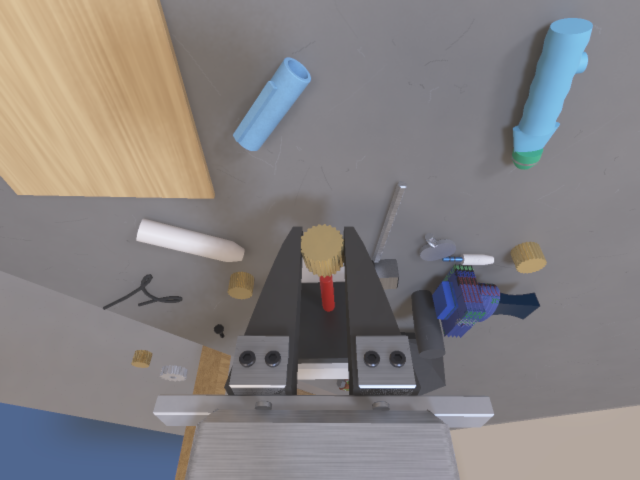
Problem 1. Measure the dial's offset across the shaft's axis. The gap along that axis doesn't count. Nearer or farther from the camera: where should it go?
farther
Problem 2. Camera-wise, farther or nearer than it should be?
Nearer
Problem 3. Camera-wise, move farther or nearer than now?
Farther
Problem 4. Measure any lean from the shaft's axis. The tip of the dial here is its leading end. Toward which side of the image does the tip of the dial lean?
Right
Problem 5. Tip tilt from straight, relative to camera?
5° away from the camera.
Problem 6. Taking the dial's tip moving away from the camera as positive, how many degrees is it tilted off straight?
5°
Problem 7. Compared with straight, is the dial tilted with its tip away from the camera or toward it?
It's tilted with its tip away from the camera.
